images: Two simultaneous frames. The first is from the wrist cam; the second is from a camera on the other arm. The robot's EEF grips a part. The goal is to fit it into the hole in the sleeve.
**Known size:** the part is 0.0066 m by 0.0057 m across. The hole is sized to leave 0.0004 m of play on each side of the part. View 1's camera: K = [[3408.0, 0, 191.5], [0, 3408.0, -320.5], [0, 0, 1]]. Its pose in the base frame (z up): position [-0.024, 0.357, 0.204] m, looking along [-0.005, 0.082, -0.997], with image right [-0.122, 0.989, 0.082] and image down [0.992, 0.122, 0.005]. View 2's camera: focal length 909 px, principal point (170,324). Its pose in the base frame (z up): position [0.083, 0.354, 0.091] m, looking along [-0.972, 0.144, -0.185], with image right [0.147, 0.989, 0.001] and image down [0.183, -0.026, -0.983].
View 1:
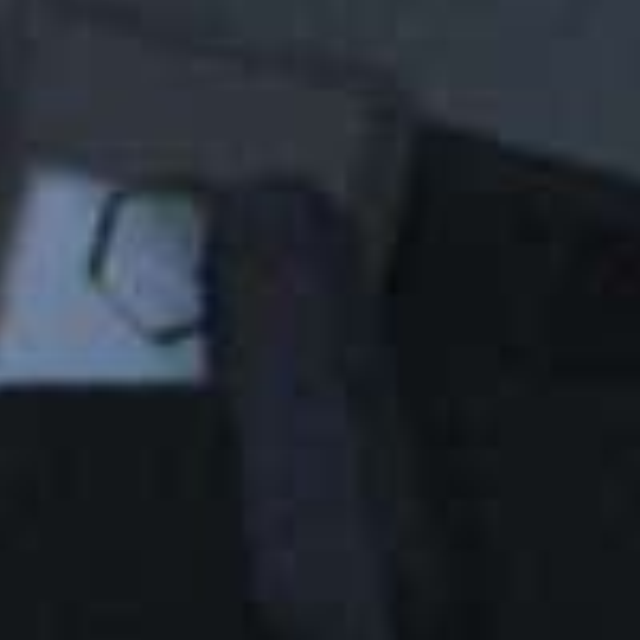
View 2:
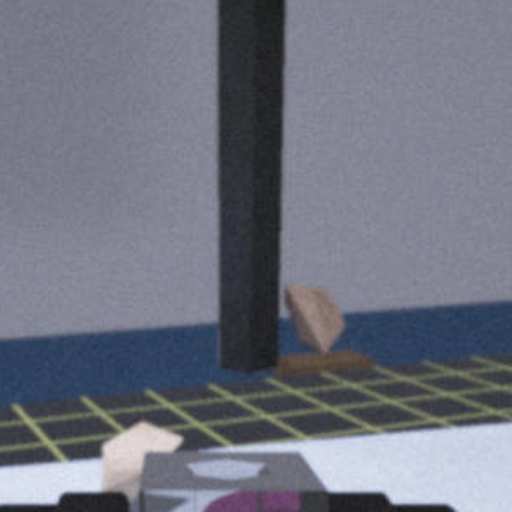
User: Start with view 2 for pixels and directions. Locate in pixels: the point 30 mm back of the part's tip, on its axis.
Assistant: (250,49)
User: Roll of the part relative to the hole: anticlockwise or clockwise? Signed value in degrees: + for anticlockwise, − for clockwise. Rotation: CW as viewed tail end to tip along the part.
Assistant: 0
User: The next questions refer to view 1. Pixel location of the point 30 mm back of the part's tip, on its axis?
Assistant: (322,536)
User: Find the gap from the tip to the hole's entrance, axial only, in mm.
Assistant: 10 mm
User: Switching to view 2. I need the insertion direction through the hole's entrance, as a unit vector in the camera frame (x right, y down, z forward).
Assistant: [0.00, 1.00, 0.05]
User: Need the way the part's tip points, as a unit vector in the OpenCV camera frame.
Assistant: [0.02, 0.95, 0.32]
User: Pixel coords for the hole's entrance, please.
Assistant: (227,469)
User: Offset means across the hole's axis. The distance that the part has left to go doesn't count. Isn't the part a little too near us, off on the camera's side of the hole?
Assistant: No
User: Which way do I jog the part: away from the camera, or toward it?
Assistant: toward
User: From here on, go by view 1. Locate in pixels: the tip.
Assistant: (276,242)
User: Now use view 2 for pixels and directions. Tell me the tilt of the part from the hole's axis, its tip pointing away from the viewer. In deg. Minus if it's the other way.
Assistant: 16
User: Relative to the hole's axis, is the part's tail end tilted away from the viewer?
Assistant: no
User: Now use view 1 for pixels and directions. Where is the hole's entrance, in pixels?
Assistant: (183,262)
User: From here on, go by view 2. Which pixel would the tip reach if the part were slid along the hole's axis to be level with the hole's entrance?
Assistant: (247,465)
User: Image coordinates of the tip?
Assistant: (247,364)
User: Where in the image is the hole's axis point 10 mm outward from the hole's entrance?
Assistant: (227,367)
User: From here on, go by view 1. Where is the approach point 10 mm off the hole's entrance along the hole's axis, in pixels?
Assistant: (212,273)
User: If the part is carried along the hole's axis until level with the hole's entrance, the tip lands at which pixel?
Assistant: (242,232)
